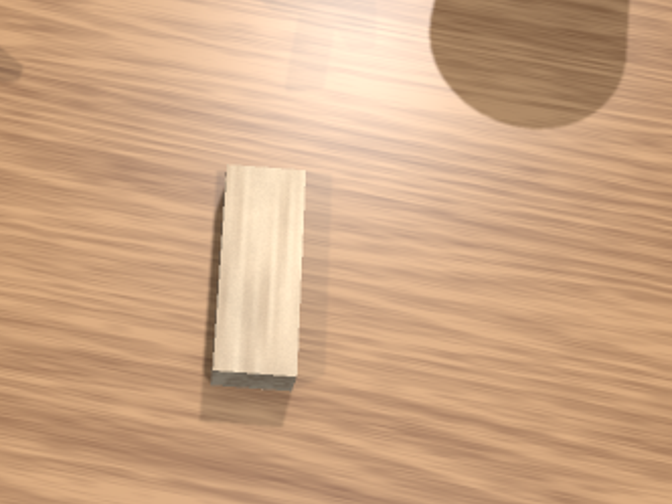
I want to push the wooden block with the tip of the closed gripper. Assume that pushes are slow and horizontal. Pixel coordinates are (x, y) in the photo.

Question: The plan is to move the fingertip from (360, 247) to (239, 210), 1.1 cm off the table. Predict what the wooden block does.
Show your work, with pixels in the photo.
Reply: In the photo, it goes mostly left.
The center of mass is at (258, 276).
The push's line passes above the center of mass.
Pushing left, above the center of mass, turns it counterclockwise.
Answer: It slides, and turns counterclockwise by about 40° (seen from above).
